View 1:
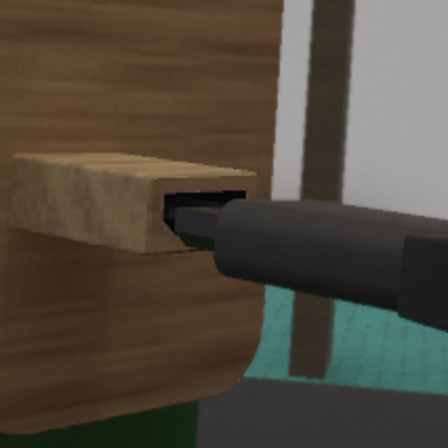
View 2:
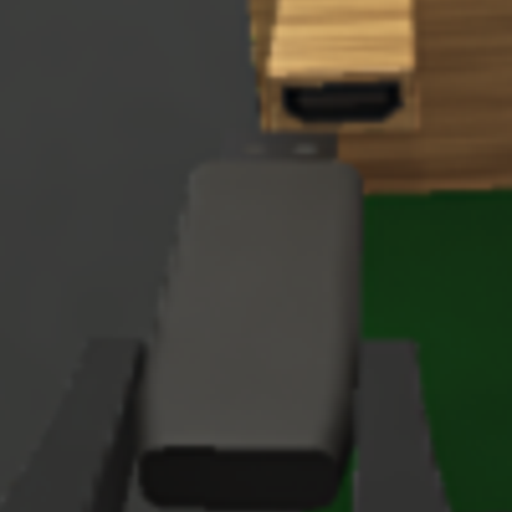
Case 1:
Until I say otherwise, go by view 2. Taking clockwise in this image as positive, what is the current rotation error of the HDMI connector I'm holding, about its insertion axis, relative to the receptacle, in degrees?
+2.9°
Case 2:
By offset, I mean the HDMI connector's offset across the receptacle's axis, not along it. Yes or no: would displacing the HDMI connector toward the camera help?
Yes
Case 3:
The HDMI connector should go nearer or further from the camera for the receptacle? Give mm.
Nearer, 1.4 mm.
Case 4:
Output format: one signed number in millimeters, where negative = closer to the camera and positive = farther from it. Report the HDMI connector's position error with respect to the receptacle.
1.4
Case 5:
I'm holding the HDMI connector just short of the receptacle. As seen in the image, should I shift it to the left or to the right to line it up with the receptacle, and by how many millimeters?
To the right, 7.2 mm
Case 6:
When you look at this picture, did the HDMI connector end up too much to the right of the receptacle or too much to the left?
left
